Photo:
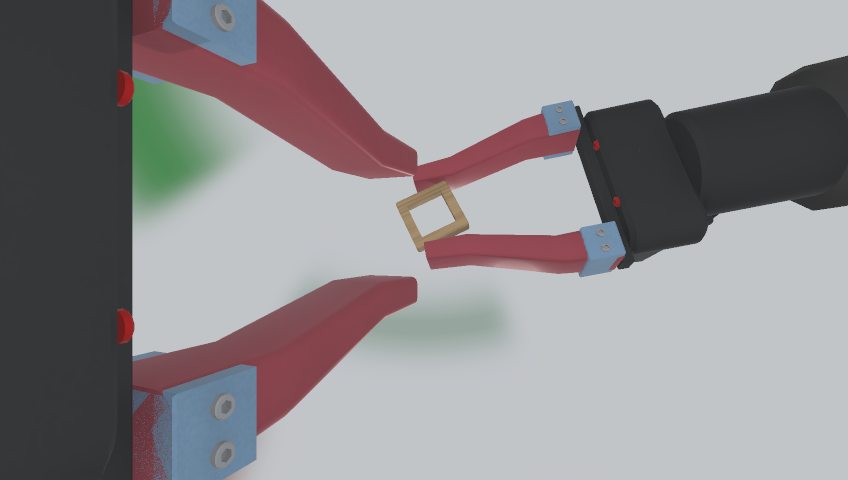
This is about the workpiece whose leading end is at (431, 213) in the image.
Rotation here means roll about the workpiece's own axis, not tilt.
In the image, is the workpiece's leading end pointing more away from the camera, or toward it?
toward

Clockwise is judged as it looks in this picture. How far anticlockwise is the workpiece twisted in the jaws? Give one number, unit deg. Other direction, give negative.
15

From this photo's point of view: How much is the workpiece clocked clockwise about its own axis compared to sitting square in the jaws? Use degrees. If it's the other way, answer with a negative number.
-15

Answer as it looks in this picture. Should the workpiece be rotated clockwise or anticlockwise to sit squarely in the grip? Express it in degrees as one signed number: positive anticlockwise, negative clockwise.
-15

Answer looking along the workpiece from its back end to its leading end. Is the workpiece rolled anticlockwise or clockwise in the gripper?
clockwise
